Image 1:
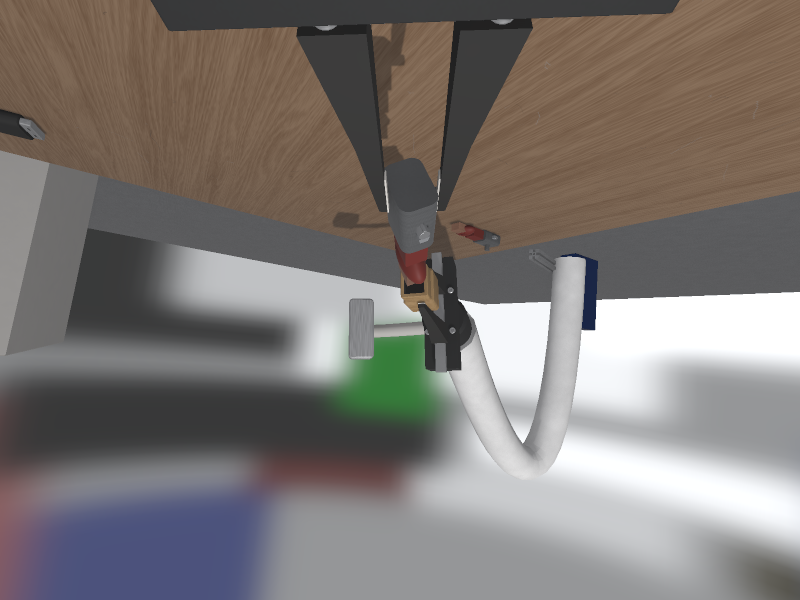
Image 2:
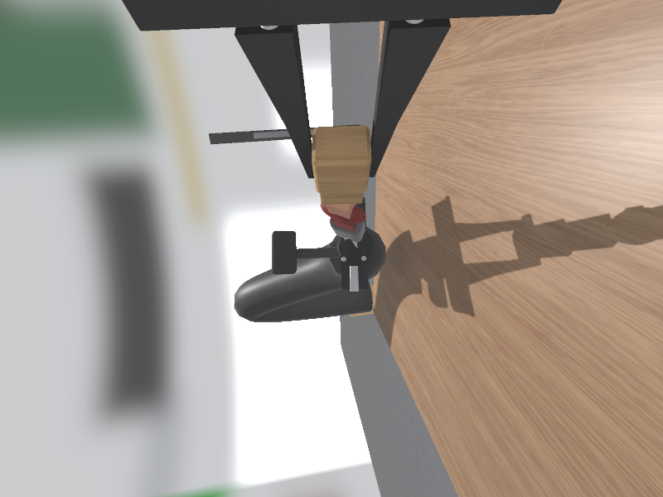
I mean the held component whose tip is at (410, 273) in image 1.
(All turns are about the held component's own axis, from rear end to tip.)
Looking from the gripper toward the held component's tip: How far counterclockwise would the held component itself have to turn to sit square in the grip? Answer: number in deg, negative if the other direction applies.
-21
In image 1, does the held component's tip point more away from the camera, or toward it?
away
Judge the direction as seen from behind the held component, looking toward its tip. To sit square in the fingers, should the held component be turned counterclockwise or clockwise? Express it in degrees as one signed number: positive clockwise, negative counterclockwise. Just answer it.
21
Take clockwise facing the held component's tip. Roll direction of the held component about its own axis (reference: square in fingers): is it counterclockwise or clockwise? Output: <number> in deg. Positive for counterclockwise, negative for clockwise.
-21
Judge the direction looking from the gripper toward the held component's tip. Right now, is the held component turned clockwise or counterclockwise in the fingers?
counterclockwise
